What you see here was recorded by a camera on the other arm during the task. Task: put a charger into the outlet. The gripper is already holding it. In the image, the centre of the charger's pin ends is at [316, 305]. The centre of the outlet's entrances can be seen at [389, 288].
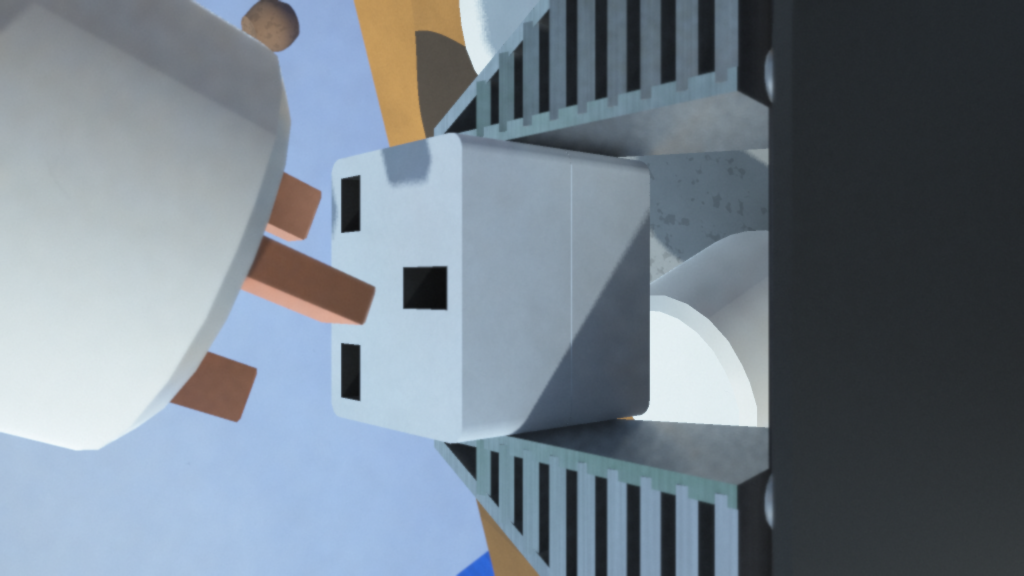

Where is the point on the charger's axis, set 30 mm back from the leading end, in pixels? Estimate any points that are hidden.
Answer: [23, 182]
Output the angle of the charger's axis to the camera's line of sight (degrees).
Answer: 63.4°
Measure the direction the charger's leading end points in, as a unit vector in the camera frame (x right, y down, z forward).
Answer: [0.70, 0.37, 0.61]
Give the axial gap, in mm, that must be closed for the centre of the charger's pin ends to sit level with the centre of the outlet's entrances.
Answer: 12.7 mm
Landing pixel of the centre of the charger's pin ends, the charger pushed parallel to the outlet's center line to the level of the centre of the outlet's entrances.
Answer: [414, 304]
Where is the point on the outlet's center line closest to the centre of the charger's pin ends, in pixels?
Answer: [293, 288]
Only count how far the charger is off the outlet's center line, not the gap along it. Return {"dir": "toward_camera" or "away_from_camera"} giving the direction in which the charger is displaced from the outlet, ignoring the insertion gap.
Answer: {"dir": "toward_camera"}
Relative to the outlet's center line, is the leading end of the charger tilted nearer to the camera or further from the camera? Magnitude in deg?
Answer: further, 1.0°
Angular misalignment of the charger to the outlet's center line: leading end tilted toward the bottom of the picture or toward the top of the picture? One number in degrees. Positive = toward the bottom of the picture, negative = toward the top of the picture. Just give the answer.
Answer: 21.5
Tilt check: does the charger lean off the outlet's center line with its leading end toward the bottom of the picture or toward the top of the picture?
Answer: down
